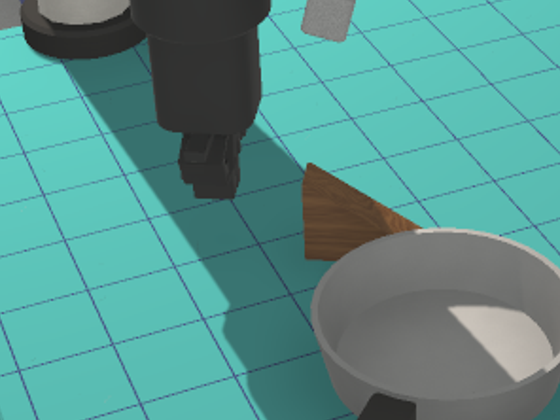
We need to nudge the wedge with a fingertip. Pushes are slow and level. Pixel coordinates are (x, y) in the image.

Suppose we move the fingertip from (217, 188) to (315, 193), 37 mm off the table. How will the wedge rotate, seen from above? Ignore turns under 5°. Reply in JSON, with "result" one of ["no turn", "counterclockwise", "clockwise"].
{"result": "no turn"}
